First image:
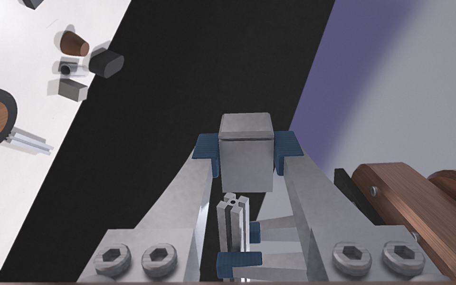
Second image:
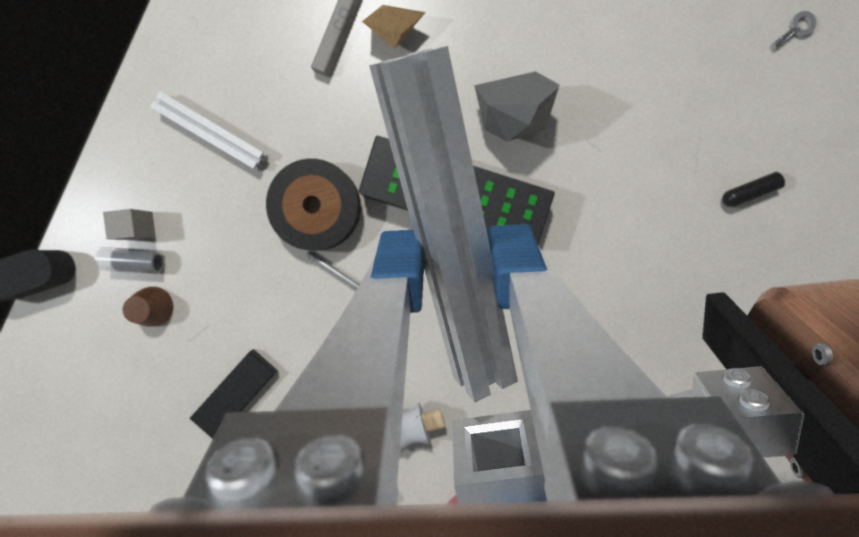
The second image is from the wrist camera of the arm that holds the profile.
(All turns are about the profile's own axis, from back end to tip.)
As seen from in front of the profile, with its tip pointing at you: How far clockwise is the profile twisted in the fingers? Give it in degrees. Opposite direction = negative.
24
